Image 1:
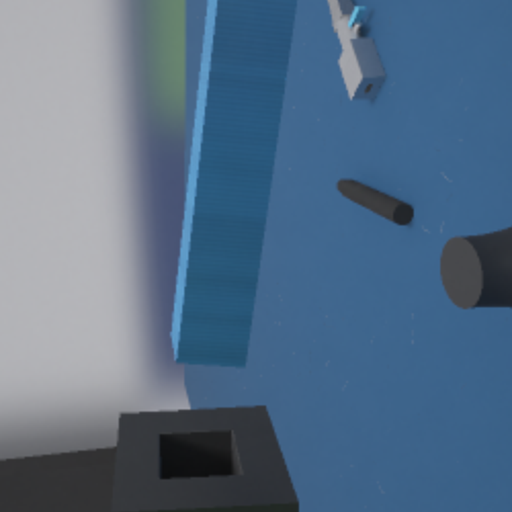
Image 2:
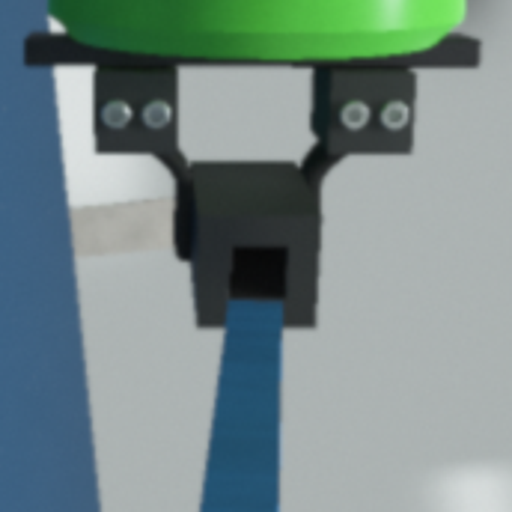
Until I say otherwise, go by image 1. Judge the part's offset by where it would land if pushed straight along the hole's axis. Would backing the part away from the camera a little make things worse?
Yes

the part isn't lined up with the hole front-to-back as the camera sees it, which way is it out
back, away from the camera

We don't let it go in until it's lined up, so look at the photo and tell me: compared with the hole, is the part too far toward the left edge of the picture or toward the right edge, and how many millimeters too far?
Toward the right edge, 2 mm

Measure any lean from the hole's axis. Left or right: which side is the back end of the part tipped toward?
Right

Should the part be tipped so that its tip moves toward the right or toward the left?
Its tip should move toward the right.

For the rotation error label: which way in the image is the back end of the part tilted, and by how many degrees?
Right, 8°
